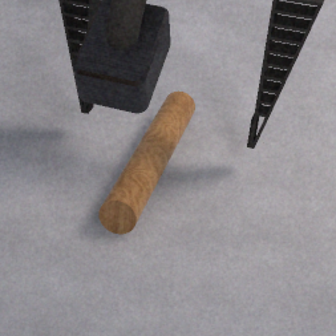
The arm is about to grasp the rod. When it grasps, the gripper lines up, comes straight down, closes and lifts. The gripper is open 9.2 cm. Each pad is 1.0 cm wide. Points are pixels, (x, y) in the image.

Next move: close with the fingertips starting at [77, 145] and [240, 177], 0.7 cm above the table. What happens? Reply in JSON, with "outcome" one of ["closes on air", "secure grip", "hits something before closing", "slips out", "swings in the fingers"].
{"outcome": "secure grip"}
